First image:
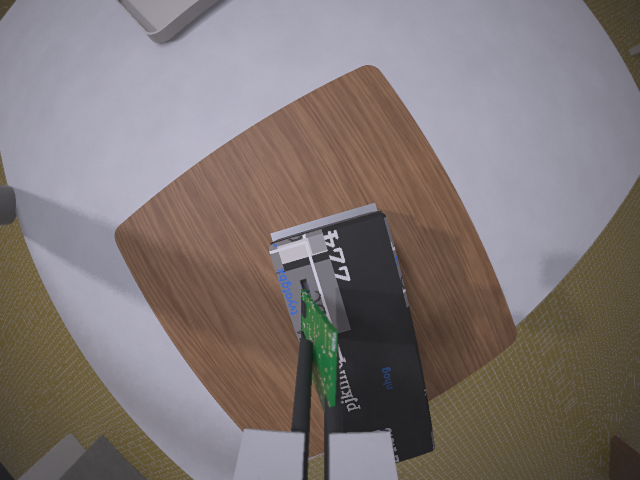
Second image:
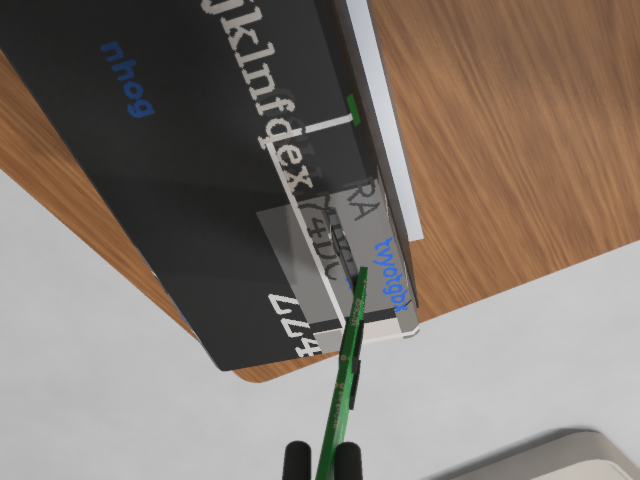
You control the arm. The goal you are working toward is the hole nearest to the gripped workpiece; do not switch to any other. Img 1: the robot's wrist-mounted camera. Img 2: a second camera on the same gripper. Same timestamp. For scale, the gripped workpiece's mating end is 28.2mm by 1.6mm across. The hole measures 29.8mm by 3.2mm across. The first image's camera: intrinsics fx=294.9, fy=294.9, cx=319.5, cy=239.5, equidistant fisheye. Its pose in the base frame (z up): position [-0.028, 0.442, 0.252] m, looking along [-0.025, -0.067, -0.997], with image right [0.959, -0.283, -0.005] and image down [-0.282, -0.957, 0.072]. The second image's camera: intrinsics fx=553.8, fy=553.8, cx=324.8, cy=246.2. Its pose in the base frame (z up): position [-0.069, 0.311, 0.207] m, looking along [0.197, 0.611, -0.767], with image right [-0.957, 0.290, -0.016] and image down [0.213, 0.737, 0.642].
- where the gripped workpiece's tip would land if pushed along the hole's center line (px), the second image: [358, 255]
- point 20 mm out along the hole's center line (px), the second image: [345, 314]
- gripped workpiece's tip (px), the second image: [360, 309]
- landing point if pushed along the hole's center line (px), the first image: [304, 306]
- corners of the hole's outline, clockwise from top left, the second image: [321, 211], [334, 208], [365, 295], [353, 297]
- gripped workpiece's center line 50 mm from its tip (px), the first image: [322, 359]
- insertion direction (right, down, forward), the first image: [0.01, -0.07, 1.00]
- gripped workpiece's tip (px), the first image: [302, 318]
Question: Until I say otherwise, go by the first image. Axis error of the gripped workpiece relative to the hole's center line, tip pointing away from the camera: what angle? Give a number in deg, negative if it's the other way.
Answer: 6
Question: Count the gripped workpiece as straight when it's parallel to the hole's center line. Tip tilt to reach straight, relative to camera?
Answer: 6° toward the camera.
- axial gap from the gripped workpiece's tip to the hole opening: 18.6 mm
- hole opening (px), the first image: [311, 306]
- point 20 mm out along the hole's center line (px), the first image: [309, 318]
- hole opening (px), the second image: [344, 256]
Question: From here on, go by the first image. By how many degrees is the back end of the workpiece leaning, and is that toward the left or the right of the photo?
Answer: 10°, toward the right.
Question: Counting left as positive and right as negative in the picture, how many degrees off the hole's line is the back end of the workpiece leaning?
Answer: -10°
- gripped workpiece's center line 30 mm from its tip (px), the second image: [336, 431]
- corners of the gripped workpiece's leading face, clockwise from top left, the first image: [301, 288], [304, 288], [304, 346], [300, 346]
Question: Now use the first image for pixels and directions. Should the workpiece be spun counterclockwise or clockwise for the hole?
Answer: Counterclockwise
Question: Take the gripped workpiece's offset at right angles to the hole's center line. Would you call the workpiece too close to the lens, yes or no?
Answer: No
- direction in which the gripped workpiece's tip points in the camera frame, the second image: [0.20, -0.68, 0.70]
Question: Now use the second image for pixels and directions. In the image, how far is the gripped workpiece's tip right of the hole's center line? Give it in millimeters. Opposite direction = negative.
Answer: 3.5
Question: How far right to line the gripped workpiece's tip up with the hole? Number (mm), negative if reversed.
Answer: -3.5
